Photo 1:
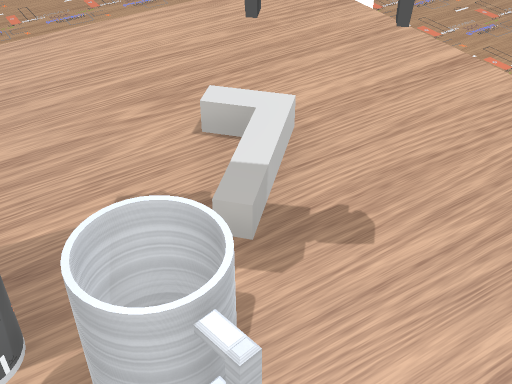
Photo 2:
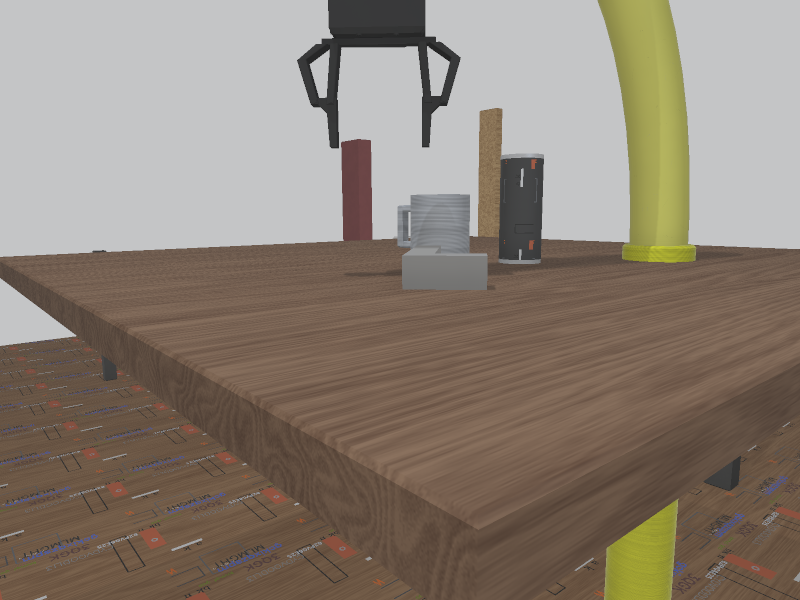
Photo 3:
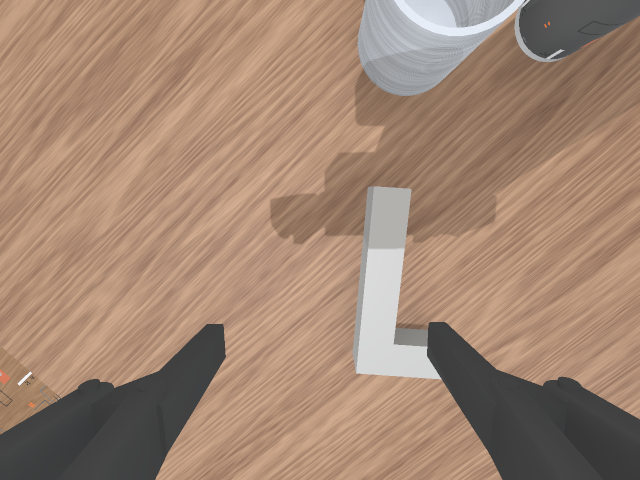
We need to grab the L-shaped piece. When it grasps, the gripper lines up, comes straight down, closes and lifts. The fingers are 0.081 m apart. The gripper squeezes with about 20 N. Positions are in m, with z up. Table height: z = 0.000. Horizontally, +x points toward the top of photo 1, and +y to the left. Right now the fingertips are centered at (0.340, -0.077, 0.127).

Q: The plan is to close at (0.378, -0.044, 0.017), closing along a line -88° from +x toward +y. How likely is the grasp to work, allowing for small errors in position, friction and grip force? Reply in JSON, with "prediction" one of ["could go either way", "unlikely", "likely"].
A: {"prediction": "could go either way"}
